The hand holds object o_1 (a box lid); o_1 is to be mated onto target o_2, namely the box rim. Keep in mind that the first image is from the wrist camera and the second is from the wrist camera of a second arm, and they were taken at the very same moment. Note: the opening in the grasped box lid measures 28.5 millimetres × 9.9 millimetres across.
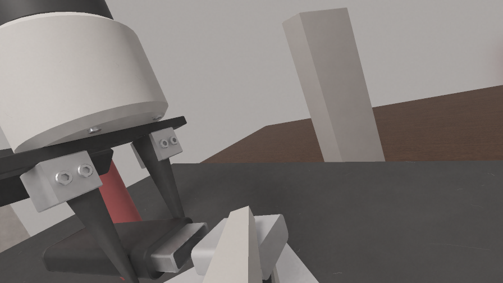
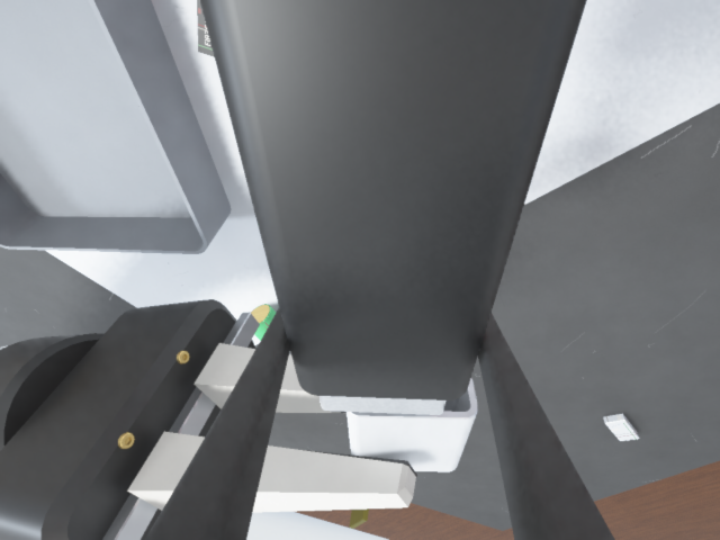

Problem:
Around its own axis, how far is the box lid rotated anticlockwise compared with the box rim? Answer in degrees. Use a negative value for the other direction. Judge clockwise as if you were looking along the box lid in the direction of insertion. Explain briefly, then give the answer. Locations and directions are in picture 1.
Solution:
Across its leading end, its midline runs from x=209, y=231 to x=217, y=256
Matched to the box rim, that would run from x=209, y=231 to x=217, y=255
So it's rolled about 1° clockwise
Final answer: -1
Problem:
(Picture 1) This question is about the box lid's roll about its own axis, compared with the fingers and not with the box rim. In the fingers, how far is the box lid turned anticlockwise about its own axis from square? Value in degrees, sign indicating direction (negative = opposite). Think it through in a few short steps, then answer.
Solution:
Across its leading end, its midline runs from x=209, y=231 to x=217, y=256
Square in the fingers, that would run from x=207, y=233 to x=219, y=253
So it's rolled about 13° clockwise
Final answer: -13
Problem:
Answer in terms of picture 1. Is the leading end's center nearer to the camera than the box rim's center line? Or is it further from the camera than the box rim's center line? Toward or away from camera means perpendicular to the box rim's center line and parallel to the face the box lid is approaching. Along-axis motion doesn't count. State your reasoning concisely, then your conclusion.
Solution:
Picture 1: leading end at x=213, y=243, box rim at x=192, y=245
Picture 2: leading end at x=410, y=392, box rim at x=381, y=394
Let g be the gap along the axis, d the offset away from picture 1's camera, and s the offset downward in picture 1
s ≈ -0.5 mm
In picture 1 it looks 10.2 mm out along the axis: 0.73 g + 0.68 d = 10.2
In picture 2 it looks -0.8 mm out along the axis: 0.48 g - 0.49 d - 0.72 s = -0.8
Solving: g = 6.2 mm, d = 8.4 mm
Final answer: further
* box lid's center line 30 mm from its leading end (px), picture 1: x=267, y=243
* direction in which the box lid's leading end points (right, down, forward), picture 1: [-0.86, 0.21, 0.46]
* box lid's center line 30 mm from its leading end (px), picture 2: x=404, y=442
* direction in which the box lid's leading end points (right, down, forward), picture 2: [-0.03, -0.72, -0.70]
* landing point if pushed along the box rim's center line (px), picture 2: x=412, y=378
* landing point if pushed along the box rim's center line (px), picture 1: x=204, y=244
